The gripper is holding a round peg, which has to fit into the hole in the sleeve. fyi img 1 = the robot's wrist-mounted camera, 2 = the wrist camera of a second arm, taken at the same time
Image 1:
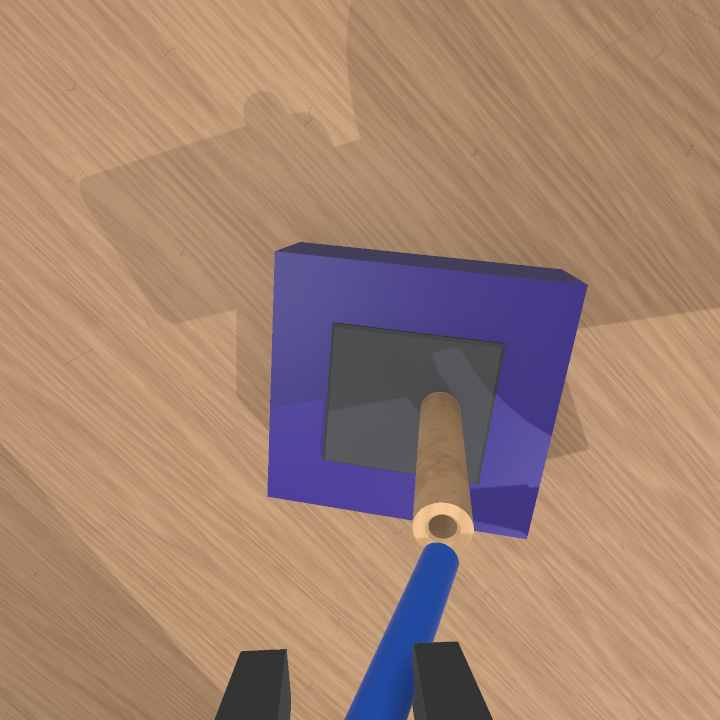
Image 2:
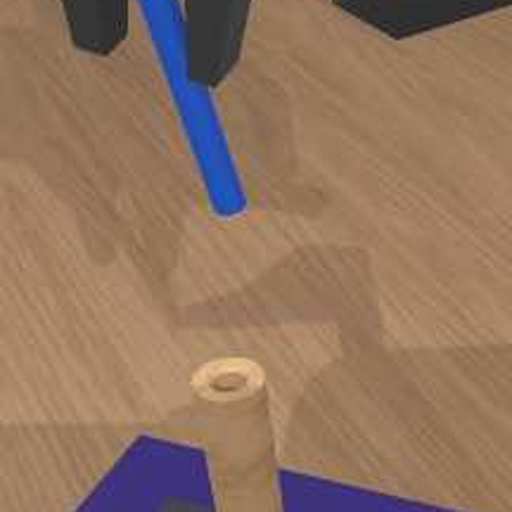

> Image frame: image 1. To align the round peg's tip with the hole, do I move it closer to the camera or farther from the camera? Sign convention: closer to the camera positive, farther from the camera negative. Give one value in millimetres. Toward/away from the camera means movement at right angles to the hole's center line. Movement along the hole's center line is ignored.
-12
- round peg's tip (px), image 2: (232, 210)
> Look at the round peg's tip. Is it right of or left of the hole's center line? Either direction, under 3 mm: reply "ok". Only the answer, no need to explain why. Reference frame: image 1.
ok
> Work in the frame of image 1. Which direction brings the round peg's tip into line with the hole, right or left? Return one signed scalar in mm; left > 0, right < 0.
0
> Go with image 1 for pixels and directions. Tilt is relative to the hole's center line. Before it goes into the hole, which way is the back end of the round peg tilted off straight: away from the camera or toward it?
The back end is tilted 5° toward the camera.
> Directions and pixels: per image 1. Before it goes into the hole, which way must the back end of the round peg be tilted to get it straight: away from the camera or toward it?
The back end must be tilted 5° away from the camera.
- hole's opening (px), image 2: (228, 379)
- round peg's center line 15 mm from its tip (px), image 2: (196, 110)
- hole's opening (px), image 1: (442, 528)
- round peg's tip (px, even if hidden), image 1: (441, 556)
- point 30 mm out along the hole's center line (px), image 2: (198, 202)
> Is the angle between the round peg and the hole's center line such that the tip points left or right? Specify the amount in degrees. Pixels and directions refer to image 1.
14° right
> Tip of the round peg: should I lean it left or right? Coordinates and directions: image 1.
Left.
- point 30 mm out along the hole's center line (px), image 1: (445, 674)
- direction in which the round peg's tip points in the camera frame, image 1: [0.38, -0.23, 0.89]
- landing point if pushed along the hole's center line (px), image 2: (249, 334)
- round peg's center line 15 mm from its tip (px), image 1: (409, 636)
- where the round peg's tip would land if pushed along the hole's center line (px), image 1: (439, 471)
